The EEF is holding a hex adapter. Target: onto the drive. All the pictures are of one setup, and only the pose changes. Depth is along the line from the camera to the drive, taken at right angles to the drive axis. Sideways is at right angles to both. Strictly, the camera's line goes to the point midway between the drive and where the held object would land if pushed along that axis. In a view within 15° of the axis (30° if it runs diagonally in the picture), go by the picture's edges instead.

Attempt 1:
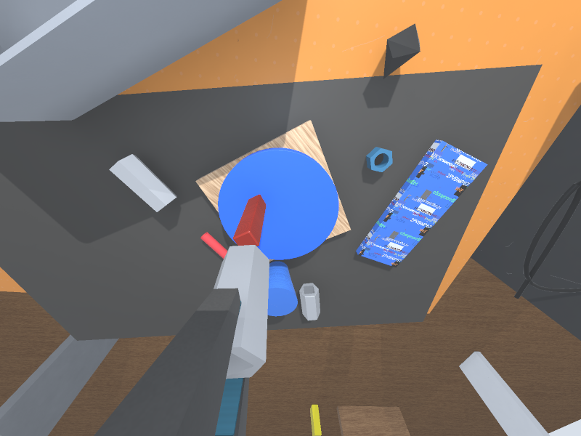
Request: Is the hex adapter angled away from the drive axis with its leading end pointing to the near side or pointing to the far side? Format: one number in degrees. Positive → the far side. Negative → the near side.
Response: -3
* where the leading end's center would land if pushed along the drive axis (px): (250, 240)
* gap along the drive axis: 19.4 mm

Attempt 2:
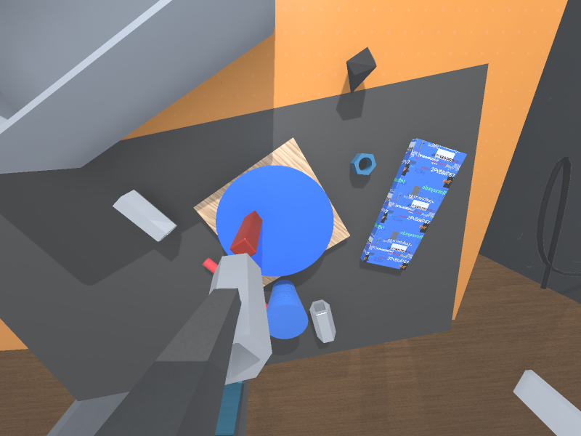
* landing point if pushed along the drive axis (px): (242, 255)
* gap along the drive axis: 18.3 mm

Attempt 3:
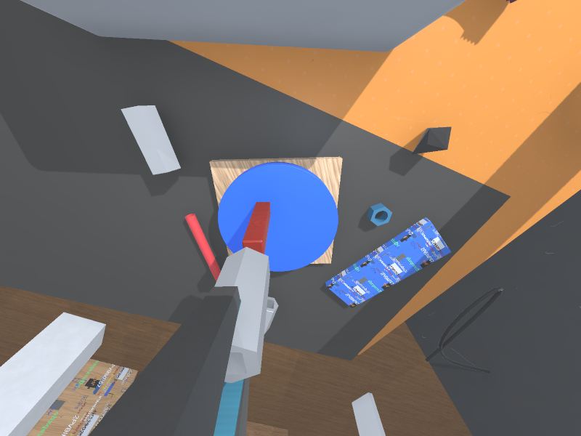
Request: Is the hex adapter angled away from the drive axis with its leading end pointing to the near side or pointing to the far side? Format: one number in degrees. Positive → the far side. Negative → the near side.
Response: 0
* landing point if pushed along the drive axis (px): (253, 249)
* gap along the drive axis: 14.7 mm

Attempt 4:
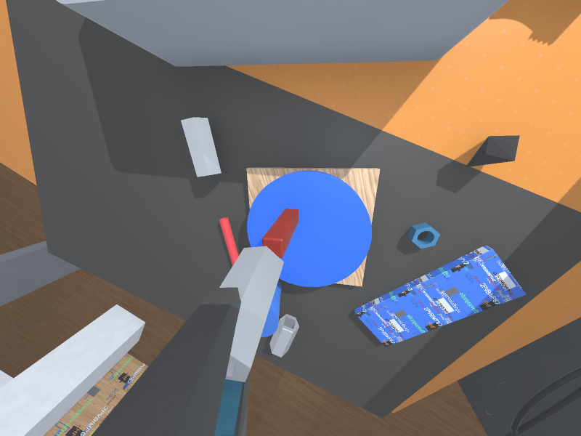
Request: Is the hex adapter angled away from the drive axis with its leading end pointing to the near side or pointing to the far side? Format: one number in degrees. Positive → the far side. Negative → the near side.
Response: -10
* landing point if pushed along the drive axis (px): (268, 251)
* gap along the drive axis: 12.7 mm

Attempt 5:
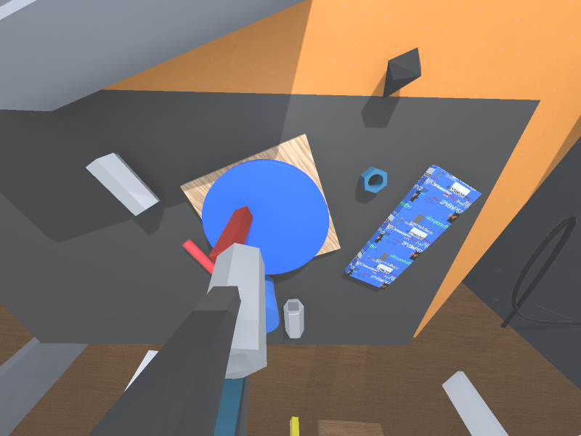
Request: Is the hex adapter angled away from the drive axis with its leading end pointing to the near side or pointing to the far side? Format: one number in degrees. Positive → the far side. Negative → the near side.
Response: -3
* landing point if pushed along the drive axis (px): (243, 253)
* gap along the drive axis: 6.1 mm

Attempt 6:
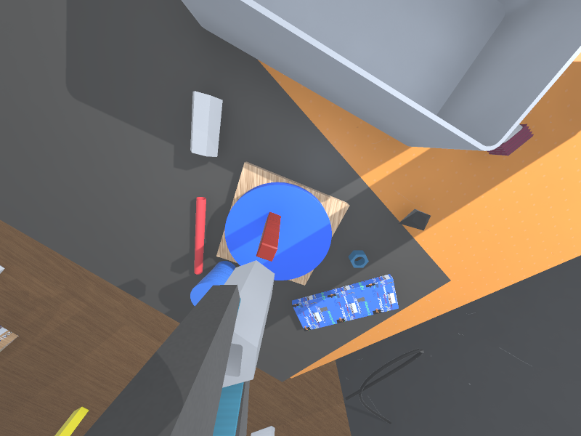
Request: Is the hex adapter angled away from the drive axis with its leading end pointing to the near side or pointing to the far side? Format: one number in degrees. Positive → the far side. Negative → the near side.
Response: +10
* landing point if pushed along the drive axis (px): (261, 251)
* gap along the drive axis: 31.2 mm

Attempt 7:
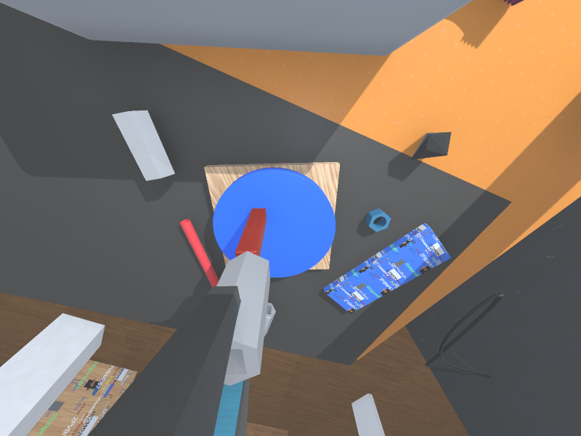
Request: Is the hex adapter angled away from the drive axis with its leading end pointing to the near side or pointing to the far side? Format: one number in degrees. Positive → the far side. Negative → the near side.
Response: +5
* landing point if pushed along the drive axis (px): (252, 260)
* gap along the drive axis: 8.9 mm

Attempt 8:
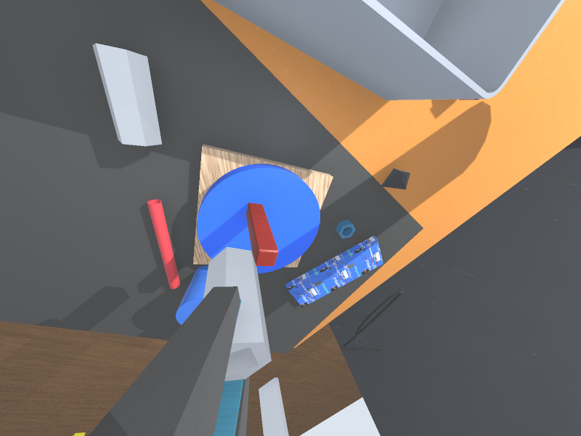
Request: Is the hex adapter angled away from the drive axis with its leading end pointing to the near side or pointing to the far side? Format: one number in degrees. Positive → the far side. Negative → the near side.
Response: +2
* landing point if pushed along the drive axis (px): (233, 258)
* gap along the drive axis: 4.9 mm
